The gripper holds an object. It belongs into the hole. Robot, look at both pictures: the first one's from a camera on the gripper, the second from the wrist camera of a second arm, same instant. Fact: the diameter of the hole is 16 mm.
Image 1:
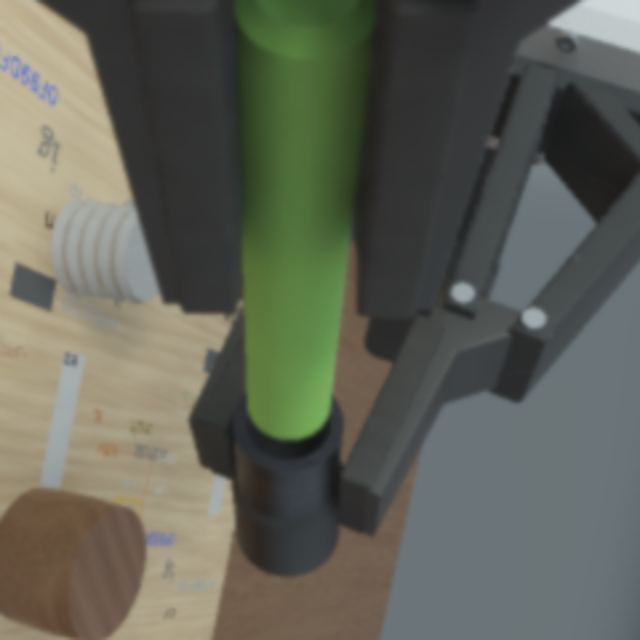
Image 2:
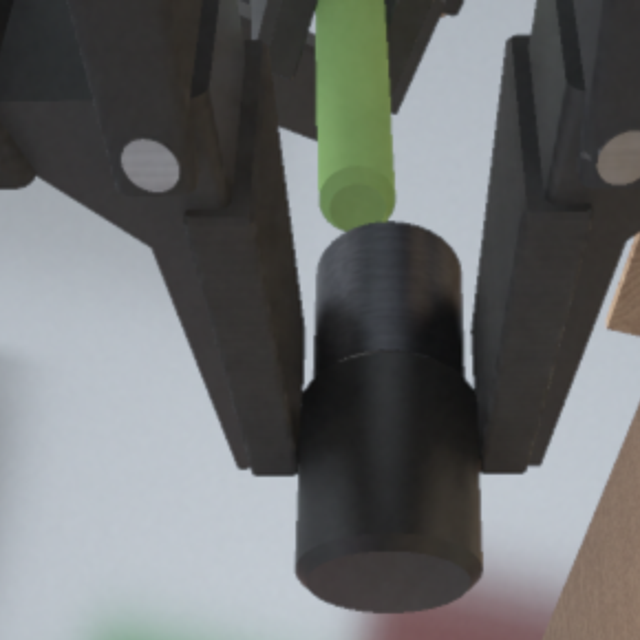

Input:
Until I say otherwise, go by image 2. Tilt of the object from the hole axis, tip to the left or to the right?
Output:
Right

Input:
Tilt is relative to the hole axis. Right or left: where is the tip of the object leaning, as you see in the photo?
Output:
right

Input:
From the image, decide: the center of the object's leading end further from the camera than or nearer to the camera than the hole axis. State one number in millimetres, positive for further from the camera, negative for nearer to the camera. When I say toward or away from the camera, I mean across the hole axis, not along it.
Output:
12

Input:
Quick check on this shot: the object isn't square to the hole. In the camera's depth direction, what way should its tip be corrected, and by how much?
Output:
Away from the camera, 3°

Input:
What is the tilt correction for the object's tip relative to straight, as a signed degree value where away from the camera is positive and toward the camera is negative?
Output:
+3°

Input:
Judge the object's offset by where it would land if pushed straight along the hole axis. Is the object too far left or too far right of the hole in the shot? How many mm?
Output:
Left, 5 mm

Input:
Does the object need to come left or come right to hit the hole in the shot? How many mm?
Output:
Right, 5 mm
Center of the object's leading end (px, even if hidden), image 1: [288, 408]
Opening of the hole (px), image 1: [288, 423]
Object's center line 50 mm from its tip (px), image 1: [298, 186]
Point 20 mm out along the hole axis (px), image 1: [288, 359]
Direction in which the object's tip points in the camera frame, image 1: [-0.02, 0.37, 0.93]
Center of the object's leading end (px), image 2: [357, 209]
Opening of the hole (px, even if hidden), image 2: [388, 279]
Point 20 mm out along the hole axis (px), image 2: [389, 170]
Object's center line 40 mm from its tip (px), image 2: [351, 44]
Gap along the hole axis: 25 mm
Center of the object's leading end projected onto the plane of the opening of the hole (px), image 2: [355, 335]
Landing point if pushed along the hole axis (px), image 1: [288, 483]

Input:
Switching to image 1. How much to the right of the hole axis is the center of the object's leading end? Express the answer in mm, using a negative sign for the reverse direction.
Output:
0
